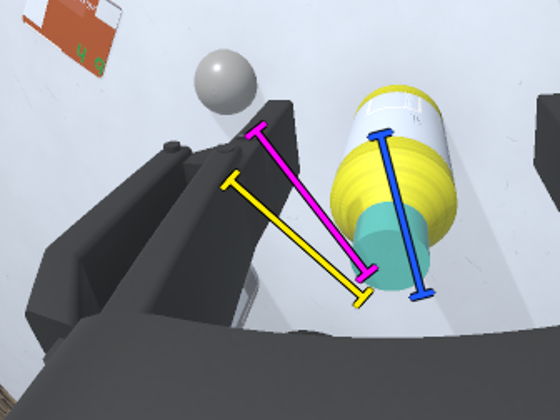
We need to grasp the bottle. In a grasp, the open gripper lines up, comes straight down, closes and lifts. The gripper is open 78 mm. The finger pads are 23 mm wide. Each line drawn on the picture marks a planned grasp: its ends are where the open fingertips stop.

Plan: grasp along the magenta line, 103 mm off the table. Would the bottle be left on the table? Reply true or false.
true
